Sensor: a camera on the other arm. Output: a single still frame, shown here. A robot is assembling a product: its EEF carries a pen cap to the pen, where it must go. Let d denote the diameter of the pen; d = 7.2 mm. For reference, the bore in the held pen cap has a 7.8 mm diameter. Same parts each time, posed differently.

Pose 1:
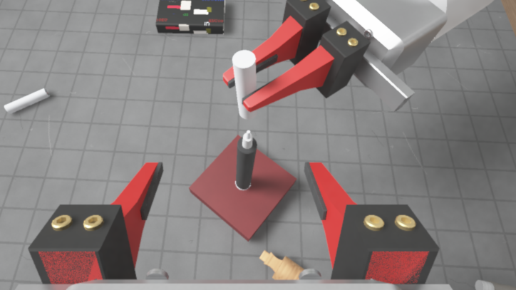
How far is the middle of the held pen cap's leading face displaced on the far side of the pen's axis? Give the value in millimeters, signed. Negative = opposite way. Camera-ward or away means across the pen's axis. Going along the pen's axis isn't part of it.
-1.1

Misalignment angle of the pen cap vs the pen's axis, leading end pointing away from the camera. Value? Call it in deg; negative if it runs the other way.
-2.1

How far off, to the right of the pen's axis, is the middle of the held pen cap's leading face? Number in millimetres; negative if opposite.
-1.4

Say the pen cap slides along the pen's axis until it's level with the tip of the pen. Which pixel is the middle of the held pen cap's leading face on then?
(246, 133)

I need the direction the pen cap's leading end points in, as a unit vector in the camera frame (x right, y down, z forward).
[0.08, 0.46, 0.89]

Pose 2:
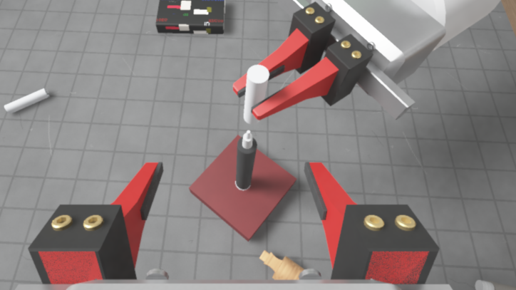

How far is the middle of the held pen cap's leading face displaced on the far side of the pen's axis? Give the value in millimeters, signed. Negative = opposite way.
+1.5

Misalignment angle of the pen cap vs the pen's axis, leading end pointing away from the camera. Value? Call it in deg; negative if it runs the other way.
+1.6

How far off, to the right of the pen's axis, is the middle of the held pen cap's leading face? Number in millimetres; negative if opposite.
+1.3

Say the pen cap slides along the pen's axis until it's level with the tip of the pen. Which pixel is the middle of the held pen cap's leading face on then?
(250, 129)

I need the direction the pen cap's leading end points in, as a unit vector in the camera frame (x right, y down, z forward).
[-0.01, 0.39, 0.92]

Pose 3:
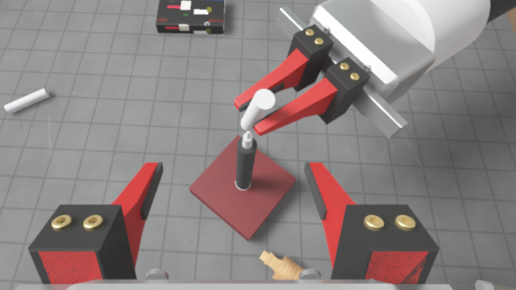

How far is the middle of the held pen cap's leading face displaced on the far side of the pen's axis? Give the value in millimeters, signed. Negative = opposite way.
-0.2

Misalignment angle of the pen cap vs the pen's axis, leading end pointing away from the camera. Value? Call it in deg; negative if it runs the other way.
+11.6

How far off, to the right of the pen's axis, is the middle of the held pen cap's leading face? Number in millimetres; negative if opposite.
-0.2

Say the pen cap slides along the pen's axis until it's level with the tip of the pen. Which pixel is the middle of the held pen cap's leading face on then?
(248, 132)

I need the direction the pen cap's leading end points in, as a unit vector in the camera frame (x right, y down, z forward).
[-0.13, 0.21, 0.97]

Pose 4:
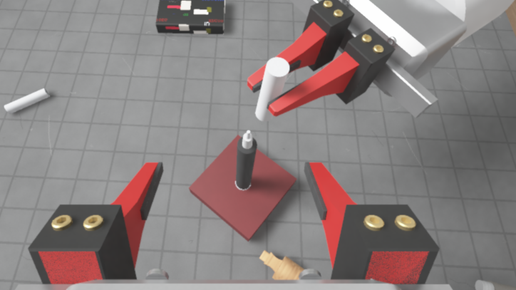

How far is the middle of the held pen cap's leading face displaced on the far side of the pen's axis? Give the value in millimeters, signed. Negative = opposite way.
-0.4

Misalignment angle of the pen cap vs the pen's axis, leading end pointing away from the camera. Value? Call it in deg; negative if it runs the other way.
+1.1

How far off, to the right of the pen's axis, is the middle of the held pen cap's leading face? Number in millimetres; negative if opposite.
+8.2

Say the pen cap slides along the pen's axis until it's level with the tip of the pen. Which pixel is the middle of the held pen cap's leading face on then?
(260, 134)

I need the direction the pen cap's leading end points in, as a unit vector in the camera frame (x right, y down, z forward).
[-0.05, 0.39, 0.92]

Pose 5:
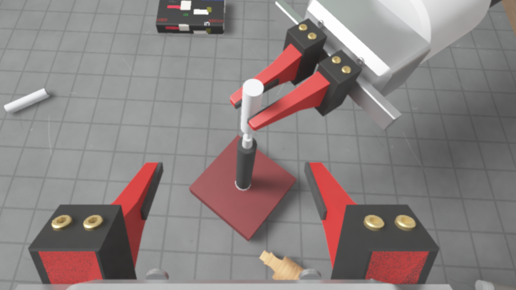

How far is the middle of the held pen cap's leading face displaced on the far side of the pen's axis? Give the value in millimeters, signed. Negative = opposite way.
0.0

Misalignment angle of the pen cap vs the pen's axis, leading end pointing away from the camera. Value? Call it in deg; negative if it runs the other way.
0.0

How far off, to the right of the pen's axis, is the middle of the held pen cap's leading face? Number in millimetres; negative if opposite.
0.0

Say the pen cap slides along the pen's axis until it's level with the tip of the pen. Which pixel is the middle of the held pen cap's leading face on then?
(248, 131)

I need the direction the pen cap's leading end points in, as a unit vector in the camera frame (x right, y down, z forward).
[-0.01, 0.42, 0.91]

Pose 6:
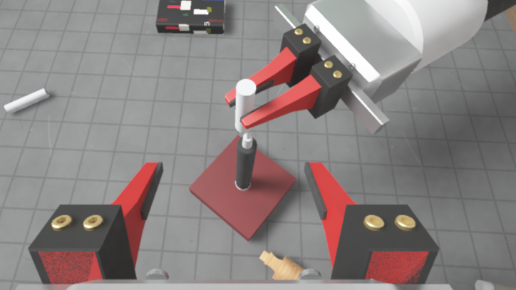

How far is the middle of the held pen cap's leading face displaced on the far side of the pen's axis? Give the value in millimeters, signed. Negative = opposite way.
+3.9

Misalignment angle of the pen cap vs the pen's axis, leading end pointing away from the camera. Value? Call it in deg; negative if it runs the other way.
-0.1

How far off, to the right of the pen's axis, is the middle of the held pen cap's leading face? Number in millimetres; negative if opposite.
-3.8

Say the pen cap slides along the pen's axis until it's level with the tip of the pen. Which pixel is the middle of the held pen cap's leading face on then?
(243, 126)

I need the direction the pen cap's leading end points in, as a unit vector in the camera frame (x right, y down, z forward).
[-0.01, 0.42, 0.91]

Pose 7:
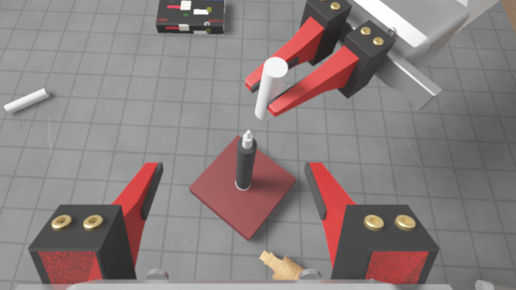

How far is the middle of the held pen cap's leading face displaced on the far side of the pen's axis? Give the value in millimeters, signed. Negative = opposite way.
-1.3

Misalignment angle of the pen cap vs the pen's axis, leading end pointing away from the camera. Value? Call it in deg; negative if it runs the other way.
+3.3

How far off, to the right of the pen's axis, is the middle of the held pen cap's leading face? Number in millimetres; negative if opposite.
+7.9

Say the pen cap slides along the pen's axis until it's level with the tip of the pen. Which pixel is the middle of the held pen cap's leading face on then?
(260, 135)

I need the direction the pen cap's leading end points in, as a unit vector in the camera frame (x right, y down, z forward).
[-0.03, 0.36, 0.93]
